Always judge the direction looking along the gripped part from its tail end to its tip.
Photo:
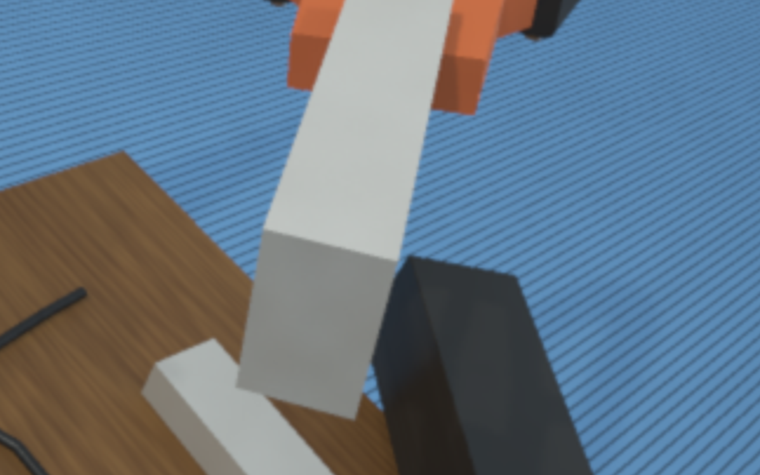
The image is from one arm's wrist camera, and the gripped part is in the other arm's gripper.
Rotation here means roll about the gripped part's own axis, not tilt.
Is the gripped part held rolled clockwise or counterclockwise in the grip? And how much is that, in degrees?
Counterclockwise, 4°
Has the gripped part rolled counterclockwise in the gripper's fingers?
Yes
